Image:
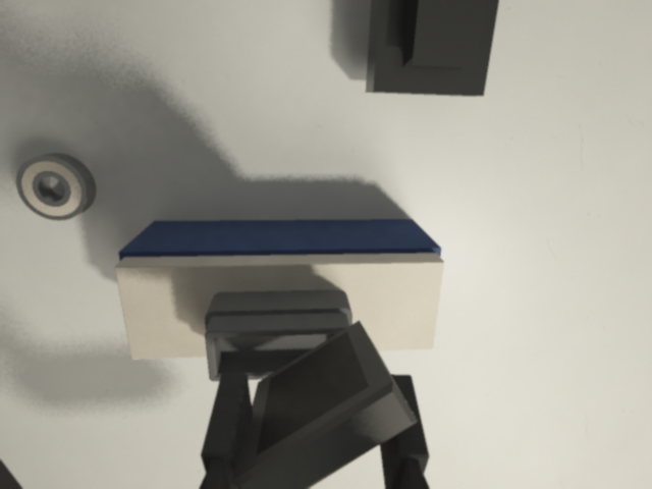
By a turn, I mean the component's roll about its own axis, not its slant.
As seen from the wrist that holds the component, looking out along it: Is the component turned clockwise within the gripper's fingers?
No
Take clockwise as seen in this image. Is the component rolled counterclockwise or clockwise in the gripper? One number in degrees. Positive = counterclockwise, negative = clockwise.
+32
